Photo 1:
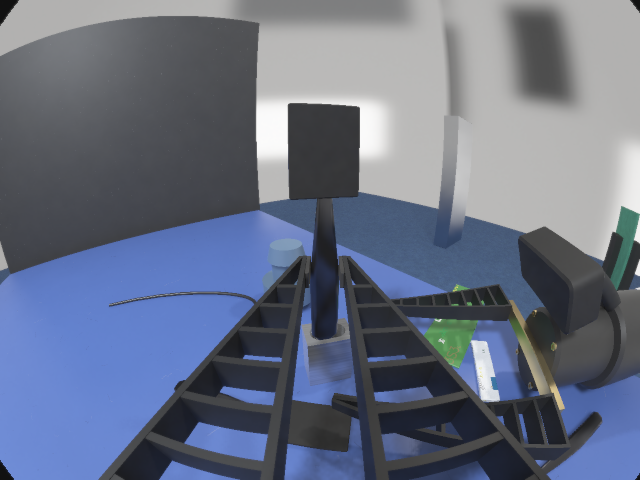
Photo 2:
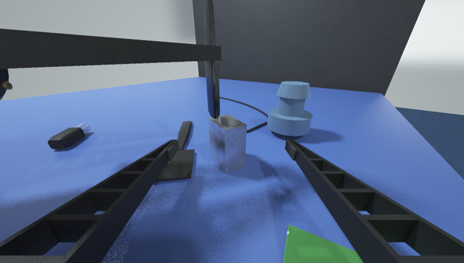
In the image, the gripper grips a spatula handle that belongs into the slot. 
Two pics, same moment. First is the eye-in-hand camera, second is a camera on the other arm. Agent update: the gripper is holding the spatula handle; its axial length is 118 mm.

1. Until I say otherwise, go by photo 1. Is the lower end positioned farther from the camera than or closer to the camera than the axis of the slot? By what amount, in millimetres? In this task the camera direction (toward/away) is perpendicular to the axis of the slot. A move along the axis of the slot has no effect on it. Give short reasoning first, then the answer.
Photo 1: lower end at (324, 337), slot at (327, 331)
Photo 2: lower end at (214, 117), slot at (226, 121)
Let g be the gap along the axis, d the offset away from photo 1's camera, and s the offset to the right in photo 1
s ≈ -1.7 mm
In photo 1 it looks -3.6 mm out along the axis: 0.74 g + 0.67 d + 0.01 s = -3.6
In photo 2 it looks -9.7 mm across the axis (right is positive): 0.97 d + 0.25 s = -9.7
Solving: g = 3.8 mm, d = -9.6 mm
So: 9.6 mm closer
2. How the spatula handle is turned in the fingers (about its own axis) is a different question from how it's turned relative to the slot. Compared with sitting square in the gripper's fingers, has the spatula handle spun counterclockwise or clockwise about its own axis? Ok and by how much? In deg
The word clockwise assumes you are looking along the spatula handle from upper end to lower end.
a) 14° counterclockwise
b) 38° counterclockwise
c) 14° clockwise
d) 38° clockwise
a
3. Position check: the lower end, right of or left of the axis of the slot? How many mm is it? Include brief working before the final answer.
Lower end at (324, 337), slot at (327, 331)
Gap along the axis ≈ 3.8 mm
Pushed straight in, it lands at (324, 342)
Its miss has a component of 2.9 px left
Scale that way ≈ 1.7 px/mm
Offset = 2.9 / 1.7 = 1.7 mm
So: 1.7 mm left
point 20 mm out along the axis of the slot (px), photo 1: (327, 304)
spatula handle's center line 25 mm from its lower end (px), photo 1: (324, 301)
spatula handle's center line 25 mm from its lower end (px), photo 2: (212, 84)
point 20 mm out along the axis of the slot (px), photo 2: (226, 96)
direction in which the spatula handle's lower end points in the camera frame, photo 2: [0.00, 0.90, 0.43]
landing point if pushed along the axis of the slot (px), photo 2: (214, 121)
